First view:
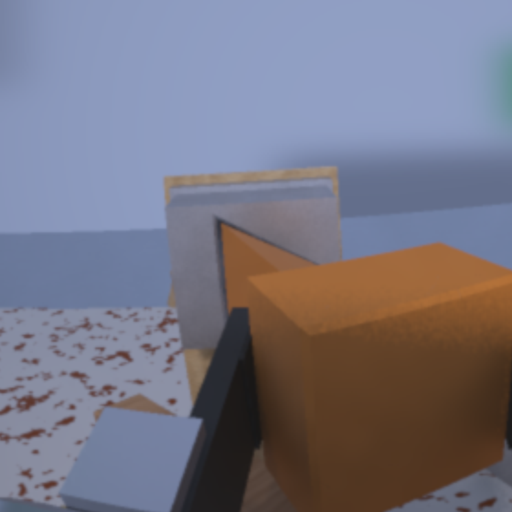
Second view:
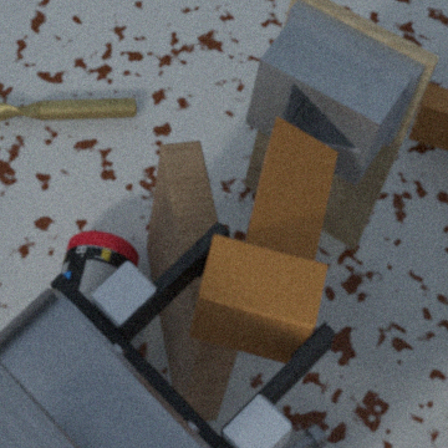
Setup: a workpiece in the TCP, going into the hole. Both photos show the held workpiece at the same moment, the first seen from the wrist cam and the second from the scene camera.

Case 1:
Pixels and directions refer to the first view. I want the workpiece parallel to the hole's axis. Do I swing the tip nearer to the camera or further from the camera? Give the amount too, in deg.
2° further

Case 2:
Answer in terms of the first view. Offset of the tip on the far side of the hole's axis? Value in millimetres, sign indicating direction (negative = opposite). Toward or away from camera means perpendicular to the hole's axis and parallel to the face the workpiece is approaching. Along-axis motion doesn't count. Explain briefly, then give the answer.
The first view: tip at (255, 271), hole at (256, 276)
The second view: tip at (293, 140), hole at (309, 123)
Let g be the gap along the axis, d the offset away from the first view's camera, and s the offset to the right in the first view
s ≈ -0.4 mm
In the first view it looks -1.2 mm out along the axis: 0.29 g + 0.96 d = -1.2
In the second view it looks 8.4 mm out along the axis: 0.84 g + 0.54 d - 0.06 s = 8.4
Solving: g = 13.4 mm, d = -5.3 mm
So: -5.3

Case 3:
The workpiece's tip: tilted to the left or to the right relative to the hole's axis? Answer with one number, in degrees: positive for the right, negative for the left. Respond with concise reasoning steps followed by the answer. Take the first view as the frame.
Tip at (255, 271)
50 mm back along its center line: (343, 347)
If it were straight, that would be at (258, 347)
The difference has a component of 86.3 px to the right
At about 5.36 px/mm, that's 86.3 / 5.36 = 16.1 mm
Its rear end leans asin(16.1 / 50) = 19° that way, so its tip points to the left
So: -19

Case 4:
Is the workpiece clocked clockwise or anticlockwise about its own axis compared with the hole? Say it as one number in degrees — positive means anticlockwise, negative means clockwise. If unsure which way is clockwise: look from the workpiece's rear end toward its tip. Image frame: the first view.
-1

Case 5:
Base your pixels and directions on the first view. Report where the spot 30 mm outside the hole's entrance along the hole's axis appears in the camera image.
(258, 312)

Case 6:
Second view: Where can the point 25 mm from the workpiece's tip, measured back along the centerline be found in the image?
(279, 200)

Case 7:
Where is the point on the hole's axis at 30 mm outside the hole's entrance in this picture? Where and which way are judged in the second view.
(268, 180)

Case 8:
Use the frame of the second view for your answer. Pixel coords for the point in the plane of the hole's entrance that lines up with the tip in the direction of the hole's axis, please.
(311, 115)

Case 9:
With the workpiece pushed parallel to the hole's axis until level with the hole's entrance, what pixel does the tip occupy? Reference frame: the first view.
(254, 258)
